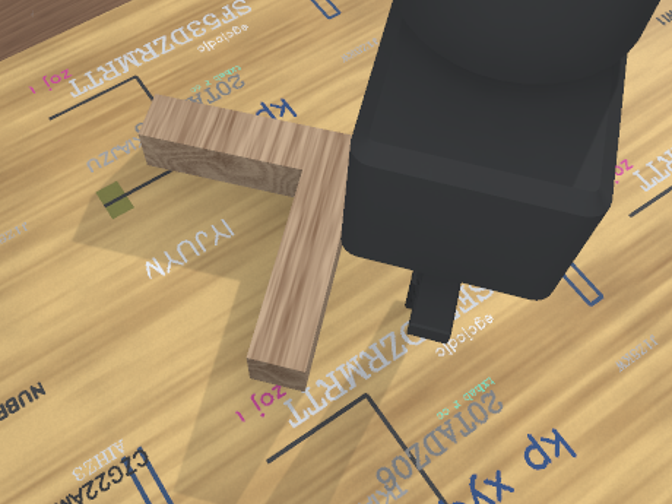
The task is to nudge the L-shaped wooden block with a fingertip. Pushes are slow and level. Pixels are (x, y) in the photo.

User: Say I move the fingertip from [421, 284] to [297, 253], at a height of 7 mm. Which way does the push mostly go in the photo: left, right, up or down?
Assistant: left

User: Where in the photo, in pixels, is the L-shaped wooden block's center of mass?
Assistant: [275, 208]

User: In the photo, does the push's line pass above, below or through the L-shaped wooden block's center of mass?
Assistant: Below it

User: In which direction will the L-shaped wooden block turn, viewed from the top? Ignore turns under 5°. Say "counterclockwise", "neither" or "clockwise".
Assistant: clockwise
